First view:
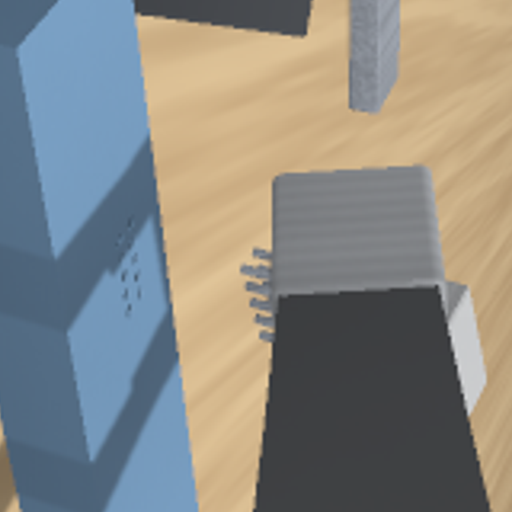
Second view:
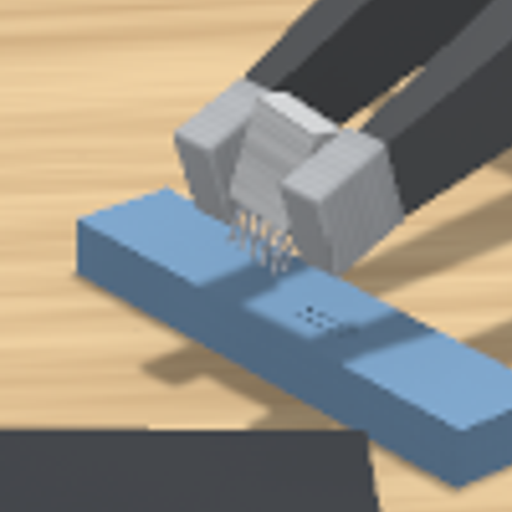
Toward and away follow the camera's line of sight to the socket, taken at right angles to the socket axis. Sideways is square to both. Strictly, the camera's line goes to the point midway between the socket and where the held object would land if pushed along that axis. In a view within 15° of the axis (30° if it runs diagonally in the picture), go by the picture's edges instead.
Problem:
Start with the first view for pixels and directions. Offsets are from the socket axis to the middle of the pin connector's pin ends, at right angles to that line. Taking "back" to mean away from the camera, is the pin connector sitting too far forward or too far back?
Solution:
too far back

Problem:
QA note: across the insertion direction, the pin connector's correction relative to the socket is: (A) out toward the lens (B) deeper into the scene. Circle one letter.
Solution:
A

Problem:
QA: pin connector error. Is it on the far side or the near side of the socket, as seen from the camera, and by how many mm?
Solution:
Far side, 11 mm

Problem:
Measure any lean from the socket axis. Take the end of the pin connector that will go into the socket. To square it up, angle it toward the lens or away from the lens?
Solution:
Toward the lens

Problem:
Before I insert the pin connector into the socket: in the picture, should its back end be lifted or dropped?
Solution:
Lifted

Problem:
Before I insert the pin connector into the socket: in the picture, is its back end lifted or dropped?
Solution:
Dropped

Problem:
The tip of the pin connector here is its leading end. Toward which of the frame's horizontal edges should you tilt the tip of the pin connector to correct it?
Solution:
Toward the bottom edge
